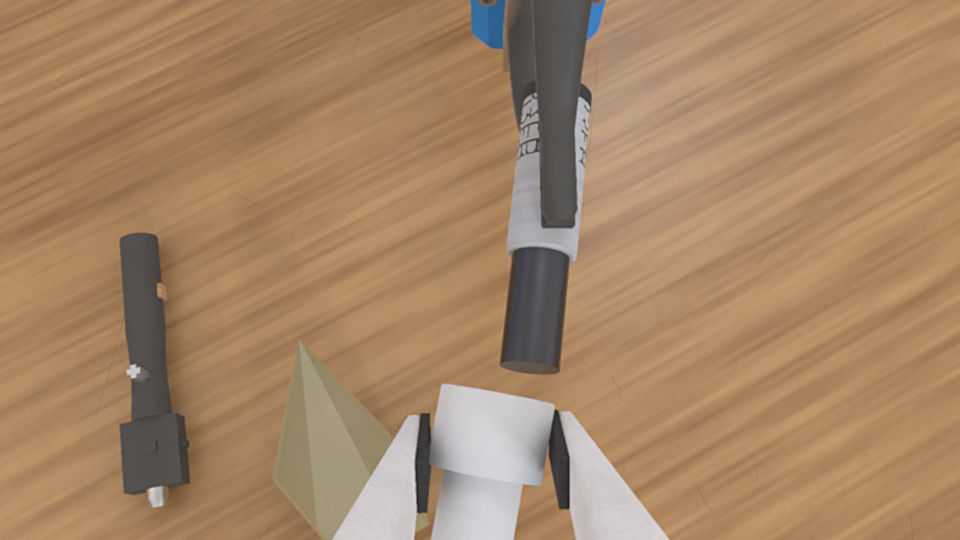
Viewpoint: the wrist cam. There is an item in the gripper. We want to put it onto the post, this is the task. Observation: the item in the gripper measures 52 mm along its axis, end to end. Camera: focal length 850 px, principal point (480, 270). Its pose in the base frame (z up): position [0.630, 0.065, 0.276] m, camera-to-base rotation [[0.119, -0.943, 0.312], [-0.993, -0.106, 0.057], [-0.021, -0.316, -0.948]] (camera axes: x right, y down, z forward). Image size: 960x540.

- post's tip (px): (529, 368)
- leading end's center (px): (498, 394)
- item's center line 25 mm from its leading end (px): (475, 519)
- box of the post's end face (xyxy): [499, 361, 559, 374]
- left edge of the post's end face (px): (499, 364)
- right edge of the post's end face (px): (559, 371)
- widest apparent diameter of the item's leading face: 115 px
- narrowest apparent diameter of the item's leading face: 3 px
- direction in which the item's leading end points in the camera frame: [0.18, -0.97, 0.16]
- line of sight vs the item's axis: 88.5 deg
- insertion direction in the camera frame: [0.12, -0.95, 0.30]
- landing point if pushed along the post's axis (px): (500, 371)
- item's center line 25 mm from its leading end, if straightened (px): (483, 522)

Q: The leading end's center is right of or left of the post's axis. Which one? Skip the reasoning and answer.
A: left

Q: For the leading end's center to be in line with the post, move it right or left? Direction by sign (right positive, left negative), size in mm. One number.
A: 5.7

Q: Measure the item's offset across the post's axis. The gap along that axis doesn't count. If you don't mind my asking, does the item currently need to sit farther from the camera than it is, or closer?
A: closer

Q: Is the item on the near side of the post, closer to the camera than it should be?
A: No

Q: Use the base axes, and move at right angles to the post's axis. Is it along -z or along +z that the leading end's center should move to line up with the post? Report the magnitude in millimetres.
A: +z, 6.9 mm

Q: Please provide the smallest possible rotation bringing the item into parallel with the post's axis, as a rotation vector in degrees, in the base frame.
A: [0, 8, 4]

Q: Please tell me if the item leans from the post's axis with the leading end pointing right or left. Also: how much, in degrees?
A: right, 3.8 deg

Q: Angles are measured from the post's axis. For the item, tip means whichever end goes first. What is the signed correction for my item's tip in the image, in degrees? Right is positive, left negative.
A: -3.8°

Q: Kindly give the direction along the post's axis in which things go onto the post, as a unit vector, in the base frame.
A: [1.00, 0.00, 0.01]

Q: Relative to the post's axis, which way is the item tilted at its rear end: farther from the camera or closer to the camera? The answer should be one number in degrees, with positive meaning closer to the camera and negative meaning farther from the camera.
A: -7.6

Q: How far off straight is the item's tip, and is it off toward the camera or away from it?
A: 7.6°, toward the camera
